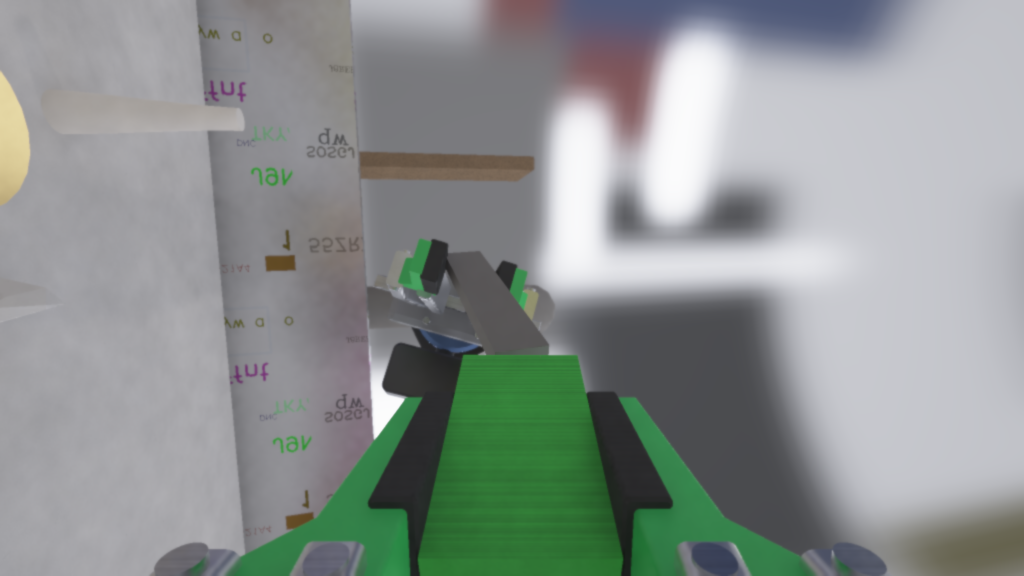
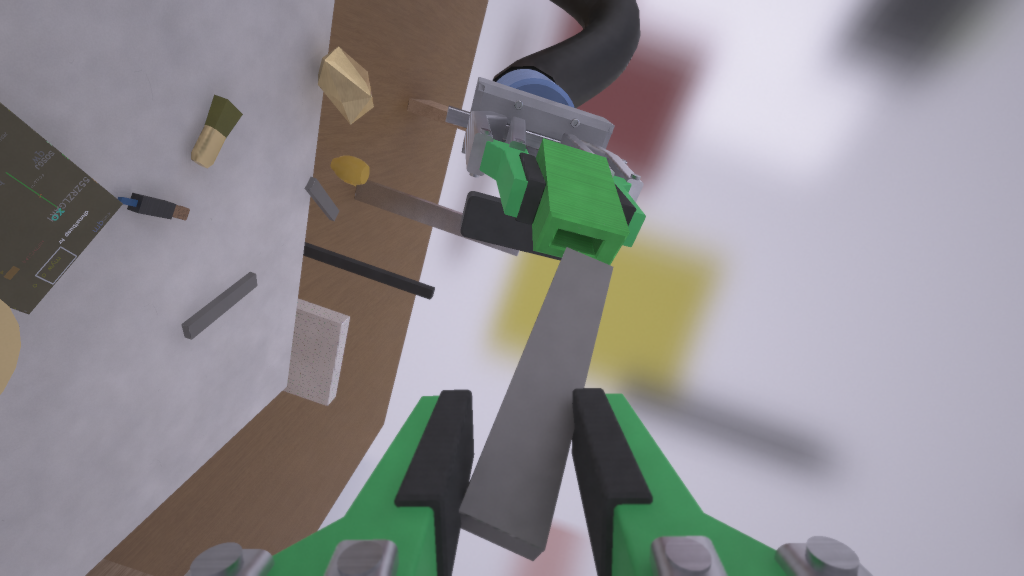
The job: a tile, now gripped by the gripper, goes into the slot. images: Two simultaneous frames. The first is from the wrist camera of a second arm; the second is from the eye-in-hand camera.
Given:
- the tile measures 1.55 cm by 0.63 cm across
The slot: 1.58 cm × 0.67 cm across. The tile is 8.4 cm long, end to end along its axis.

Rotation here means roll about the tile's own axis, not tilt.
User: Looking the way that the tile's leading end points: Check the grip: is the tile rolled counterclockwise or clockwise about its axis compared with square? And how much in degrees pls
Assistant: 16.9 degrees clockwise
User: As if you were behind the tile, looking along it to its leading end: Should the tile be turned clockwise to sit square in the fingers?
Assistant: no
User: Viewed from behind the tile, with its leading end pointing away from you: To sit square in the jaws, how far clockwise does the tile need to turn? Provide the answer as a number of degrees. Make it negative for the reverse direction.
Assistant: -16.9
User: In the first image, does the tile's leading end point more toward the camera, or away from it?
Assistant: toward
